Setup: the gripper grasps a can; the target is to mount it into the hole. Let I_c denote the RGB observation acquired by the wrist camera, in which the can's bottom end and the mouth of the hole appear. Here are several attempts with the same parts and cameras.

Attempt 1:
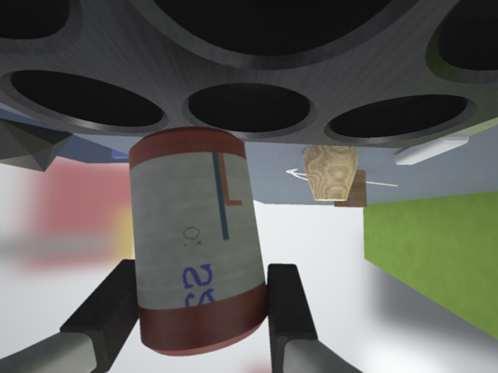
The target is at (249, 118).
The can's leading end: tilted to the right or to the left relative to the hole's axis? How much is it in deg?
left, 10°
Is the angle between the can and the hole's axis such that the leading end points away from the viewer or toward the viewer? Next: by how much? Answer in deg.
away, 5°
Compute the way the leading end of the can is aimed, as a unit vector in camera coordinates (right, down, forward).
[-0.15, -0.97, 0.17]
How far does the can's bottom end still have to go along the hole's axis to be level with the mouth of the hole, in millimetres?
13.5 mm

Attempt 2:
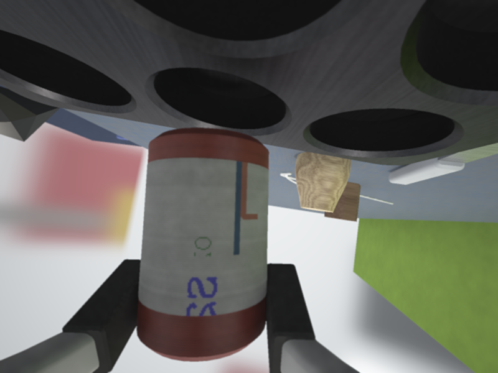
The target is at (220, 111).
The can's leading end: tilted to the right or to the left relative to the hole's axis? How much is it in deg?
left, 8°
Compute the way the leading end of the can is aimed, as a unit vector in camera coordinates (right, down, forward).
[0.03, -1.00, 0.09]
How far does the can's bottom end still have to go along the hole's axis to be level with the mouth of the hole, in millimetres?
12.8 mm
